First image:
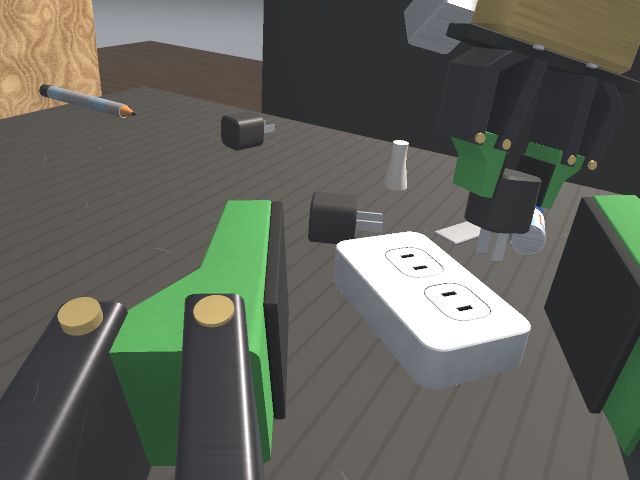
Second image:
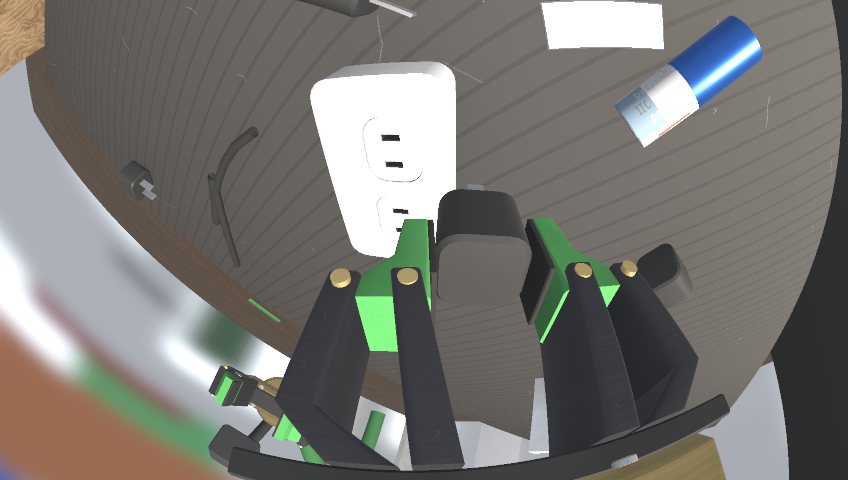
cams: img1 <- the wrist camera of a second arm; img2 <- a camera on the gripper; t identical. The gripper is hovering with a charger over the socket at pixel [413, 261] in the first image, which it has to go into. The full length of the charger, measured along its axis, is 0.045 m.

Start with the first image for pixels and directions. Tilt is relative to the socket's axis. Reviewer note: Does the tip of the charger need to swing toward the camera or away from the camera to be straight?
The tip needs to swing 12° away from the camera.
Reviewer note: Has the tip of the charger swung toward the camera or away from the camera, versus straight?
The tip has swung 12° toward the camera.
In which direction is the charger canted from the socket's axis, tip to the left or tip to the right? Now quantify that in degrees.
1° left
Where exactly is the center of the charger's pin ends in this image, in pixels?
(488, 257)
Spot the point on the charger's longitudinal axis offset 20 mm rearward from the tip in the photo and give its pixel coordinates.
(497, 219)
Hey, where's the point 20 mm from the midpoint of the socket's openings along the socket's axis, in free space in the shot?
(419, 227)
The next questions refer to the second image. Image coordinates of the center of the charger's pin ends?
(473, 199)
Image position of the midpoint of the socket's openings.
(392, 151)
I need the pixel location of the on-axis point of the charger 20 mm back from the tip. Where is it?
(476, 227)
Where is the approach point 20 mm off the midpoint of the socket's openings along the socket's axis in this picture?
(375, 178)
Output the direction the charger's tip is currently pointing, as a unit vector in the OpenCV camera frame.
[0.08, -0.60, 0.79]
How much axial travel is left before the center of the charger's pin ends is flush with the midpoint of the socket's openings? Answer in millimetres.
6.2 mm
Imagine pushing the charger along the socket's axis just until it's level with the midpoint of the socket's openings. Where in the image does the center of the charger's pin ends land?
(475, 190)
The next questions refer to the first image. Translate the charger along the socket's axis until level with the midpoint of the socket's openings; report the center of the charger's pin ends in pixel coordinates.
(486, 267)
